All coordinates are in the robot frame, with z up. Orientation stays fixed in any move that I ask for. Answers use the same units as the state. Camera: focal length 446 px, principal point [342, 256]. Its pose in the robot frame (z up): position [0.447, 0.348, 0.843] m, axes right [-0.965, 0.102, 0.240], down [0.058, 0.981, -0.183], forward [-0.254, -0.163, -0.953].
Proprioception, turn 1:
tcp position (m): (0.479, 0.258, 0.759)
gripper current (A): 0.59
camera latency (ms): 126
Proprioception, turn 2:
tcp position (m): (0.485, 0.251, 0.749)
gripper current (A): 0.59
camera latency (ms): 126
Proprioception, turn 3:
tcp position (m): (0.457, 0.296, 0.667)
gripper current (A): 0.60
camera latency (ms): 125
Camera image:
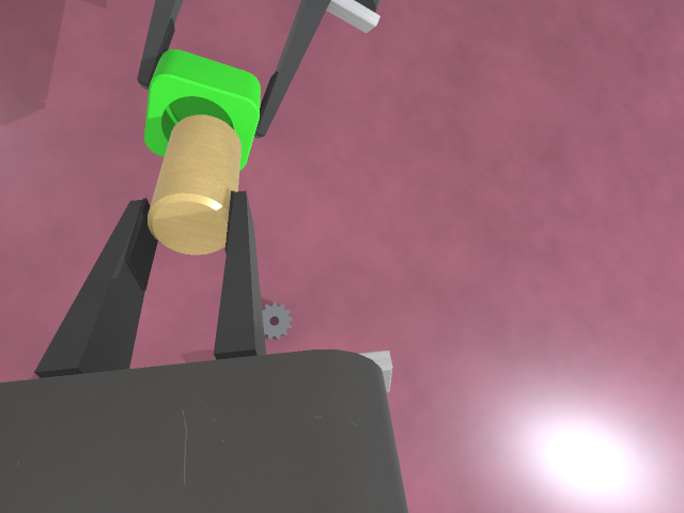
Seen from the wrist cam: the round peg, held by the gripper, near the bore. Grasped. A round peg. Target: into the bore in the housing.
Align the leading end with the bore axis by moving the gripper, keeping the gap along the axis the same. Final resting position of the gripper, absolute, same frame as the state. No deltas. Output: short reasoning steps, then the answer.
Now at (0.457, 0.296, 0.667)
Move by (0.004, -0.003, 0.004)
x: 0.457 + 0.004 = 0.461
y: 0.296 - 0.003 = 0.293
z: 0.667 + 0.004 = 0.671
So: (0.461, 0.293, 0.671)
